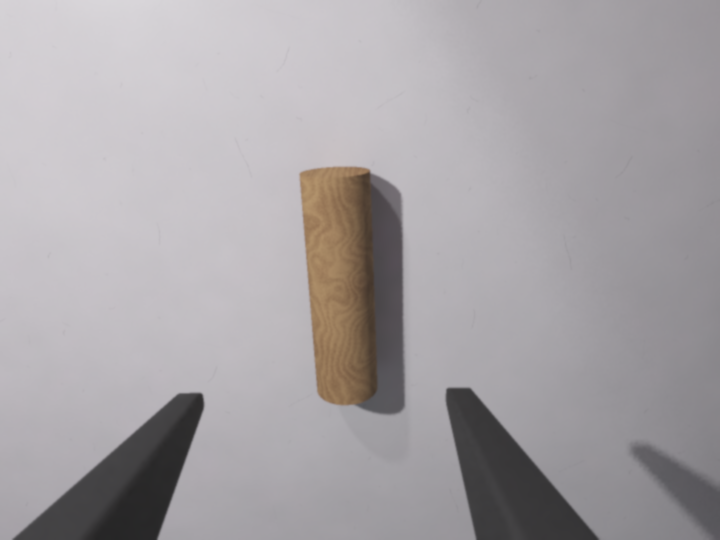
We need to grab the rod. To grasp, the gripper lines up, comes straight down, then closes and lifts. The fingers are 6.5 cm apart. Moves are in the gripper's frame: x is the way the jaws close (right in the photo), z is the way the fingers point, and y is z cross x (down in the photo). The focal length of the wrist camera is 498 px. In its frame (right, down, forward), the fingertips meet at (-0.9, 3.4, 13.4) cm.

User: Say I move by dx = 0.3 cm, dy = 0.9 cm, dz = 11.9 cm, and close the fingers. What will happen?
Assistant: It's held firmly, and lifts cleanly.

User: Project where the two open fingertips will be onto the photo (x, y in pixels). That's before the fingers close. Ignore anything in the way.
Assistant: (281, 275) and (411, 272)

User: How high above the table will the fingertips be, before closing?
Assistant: 1.2 cm
